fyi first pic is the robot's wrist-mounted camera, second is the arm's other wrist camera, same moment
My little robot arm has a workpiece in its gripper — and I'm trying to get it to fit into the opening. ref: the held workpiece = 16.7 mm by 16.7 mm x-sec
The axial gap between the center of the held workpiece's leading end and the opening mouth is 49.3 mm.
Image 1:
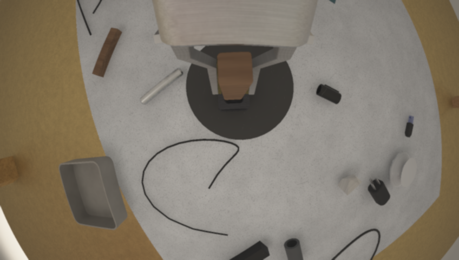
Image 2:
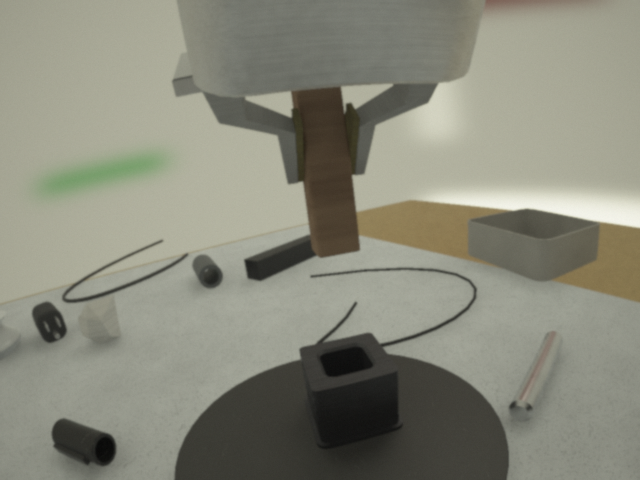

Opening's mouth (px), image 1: (233, 93)
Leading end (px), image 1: (232, 90)
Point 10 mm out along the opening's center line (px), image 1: (233, 92)
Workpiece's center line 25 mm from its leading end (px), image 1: (233, 86)
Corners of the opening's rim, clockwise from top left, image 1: (224, 85), (242, 84), (242, 101), (225, 102)
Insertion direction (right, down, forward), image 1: [0.00, -0.08, 1.00]
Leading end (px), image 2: (335, 249)
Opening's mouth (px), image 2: (345, 358)
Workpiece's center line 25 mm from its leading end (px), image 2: (327, 187)
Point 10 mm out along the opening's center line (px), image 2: (343, 339)
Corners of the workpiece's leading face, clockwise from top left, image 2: (311, 248), (349, 241), (361, 251), (319, 258)
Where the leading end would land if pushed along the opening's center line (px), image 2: (347, 354)
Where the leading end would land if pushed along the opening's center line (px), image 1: (232, 96)

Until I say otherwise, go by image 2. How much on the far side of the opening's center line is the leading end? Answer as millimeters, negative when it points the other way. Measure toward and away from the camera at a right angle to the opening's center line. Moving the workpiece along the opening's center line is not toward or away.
+3

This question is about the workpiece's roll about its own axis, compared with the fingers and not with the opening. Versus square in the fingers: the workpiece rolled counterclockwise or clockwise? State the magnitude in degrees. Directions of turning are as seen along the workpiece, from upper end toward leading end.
3 deg counterclockwise

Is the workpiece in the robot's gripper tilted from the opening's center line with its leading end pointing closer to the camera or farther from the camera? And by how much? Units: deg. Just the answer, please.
0 deg

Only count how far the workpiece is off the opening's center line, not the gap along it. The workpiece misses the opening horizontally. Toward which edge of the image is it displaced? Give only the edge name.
right

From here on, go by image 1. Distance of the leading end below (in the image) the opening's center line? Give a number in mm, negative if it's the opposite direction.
+3
